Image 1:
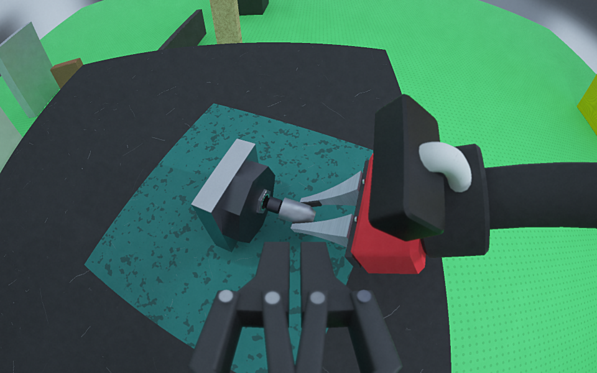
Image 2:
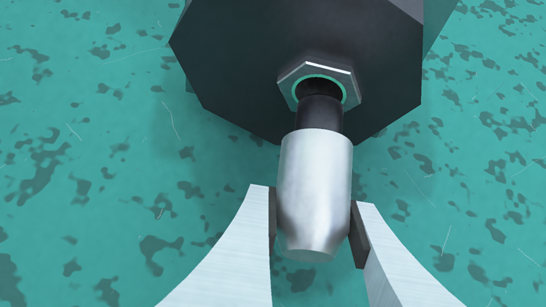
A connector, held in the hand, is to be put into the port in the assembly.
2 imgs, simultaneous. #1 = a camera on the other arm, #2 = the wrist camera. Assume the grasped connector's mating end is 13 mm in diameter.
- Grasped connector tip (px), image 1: x=266, y=202
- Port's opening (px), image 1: x=265, y=202
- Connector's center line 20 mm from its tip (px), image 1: x=288, y=209
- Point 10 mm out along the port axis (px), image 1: x=275, y=205
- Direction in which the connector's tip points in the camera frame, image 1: [-0.95, -0.31, 0.06]
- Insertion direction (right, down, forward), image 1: [-0.93, -0.31, 0.22]
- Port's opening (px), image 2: x=318, y=94
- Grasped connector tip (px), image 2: x=320, y=102
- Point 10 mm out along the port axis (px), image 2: x=313, y=121
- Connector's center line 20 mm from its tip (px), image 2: x=315, y=166
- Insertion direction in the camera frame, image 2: [0.18, -0.81, 0.56]
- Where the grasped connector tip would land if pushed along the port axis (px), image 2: x=320, y=99
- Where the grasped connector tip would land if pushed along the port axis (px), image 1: x=265, y=202
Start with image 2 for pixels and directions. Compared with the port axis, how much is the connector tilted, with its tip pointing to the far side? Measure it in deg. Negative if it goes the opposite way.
-8
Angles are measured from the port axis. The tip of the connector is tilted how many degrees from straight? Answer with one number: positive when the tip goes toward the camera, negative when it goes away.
+8°
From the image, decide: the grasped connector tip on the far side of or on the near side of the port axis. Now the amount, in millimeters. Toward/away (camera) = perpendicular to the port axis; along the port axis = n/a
2 mm to the far side
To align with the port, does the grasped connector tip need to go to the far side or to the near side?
Near side
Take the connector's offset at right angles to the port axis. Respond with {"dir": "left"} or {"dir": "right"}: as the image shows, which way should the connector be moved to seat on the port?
{"dir": "left"}
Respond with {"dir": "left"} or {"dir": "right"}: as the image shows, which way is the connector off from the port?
{"dir": "right"}
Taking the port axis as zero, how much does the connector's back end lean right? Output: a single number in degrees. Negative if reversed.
4
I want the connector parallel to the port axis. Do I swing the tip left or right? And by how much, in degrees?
4° right
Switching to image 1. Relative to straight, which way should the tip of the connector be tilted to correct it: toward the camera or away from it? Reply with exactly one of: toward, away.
away
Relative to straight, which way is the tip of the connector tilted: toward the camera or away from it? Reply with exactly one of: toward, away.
toward
